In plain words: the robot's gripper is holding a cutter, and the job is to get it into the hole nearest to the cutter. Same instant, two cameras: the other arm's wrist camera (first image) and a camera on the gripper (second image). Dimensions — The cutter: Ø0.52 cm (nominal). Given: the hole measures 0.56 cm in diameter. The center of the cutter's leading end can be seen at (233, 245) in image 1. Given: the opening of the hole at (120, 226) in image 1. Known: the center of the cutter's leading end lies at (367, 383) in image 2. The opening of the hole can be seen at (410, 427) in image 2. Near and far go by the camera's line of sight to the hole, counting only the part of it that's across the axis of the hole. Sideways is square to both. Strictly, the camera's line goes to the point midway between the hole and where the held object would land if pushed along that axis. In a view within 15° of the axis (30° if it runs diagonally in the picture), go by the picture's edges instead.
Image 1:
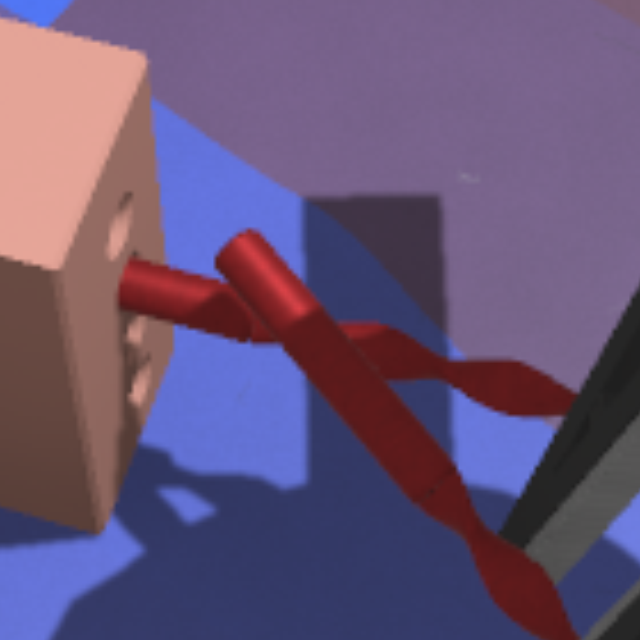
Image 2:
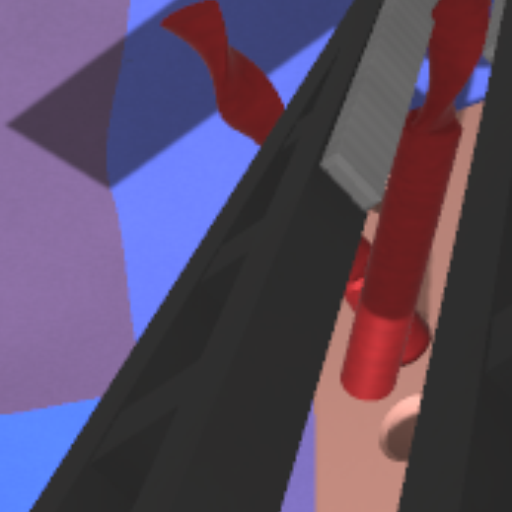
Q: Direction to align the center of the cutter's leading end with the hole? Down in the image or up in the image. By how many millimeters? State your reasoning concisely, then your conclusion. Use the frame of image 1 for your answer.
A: Leading end at (233, 245), hole at (120, 226)
Gap along the axis ≈ 10.9 mm
Pushed straight in, it lands at (119, 215)
Its miss has a component of 10.7 px up in the image
Scale that way ≈ 10.94 px/mm
Offset = 10.7 / 10.94 = 1.0 mm
So: Down, 1.0 mm
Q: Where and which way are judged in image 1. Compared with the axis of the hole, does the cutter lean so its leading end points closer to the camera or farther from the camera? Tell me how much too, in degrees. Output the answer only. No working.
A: Farther, 11°
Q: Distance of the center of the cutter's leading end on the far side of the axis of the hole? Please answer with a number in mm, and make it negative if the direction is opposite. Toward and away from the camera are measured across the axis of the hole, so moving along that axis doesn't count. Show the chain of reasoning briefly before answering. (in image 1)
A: Image 1: leading end at (233, 245), hole at (120, 226)
Image 2: leading end at (367, 383), hole at (410, 427)
Let g be the gap along the axis, d the offset away from image 1's camera, and s the offset downward in image 1
s ≈ -1.0 mm
In image 1 it looks 10.3 mm out along the axis: 0.97 g + 0.23 d = 10.3
In image 2 it looks 5.6 mm out along the axis: 0.62 g + 0.78 d + 0.06 s = 5.6
Solving: g = 11.0 mm, d = -1.5 mm
So: -1.5
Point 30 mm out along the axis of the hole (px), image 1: (435, 310)
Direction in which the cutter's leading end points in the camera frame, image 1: [-0.62, -0.75, 0.22]
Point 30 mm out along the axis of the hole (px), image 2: (281, 243)
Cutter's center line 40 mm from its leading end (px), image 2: (461, 11)
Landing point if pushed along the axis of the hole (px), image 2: (410, 444)
